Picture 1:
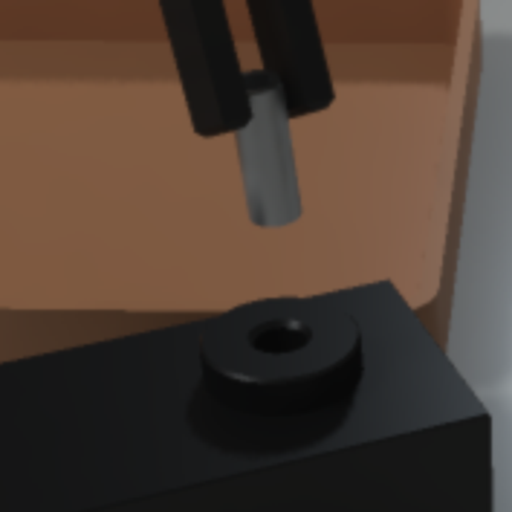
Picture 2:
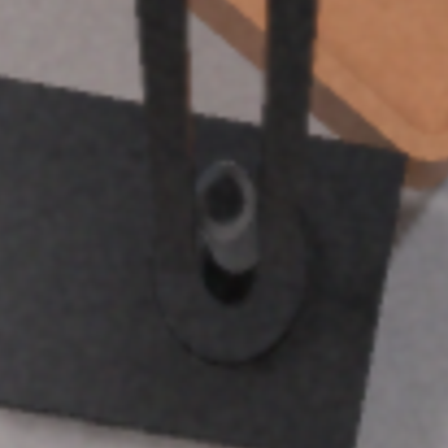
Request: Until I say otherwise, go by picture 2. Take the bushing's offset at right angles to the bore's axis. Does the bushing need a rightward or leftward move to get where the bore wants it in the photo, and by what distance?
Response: Leftward, 1.4 mm

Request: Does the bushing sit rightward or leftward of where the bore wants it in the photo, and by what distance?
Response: Rightward, 1.4 mm

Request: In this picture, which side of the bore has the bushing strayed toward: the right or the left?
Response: It has strayed toward the right.

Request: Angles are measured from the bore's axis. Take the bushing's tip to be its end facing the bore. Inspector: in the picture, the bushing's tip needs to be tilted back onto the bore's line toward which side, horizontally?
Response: Left

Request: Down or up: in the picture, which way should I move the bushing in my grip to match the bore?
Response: down
